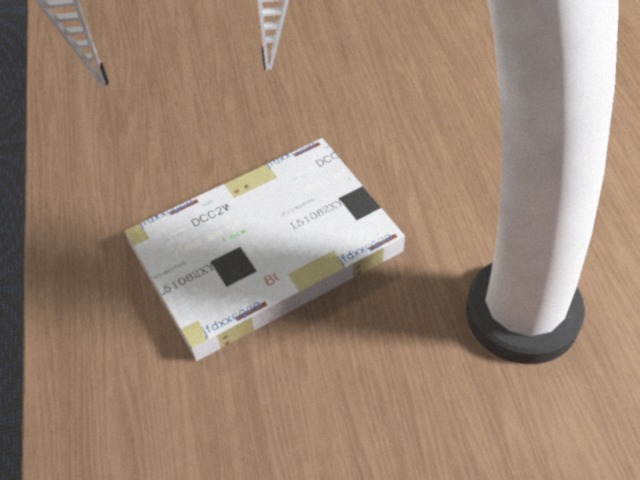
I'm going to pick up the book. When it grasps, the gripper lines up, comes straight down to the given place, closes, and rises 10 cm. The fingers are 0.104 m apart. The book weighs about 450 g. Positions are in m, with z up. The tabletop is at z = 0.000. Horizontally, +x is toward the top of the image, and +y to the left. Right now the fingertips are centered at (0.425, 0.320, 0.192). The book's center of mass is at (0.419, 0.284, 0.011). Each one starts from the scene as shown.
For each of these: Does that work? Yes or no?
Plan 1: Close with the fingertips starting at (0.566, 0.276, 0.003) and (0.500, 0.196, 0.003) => No
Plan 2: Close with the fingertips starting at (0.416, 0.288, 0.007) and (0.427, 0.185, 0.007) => No
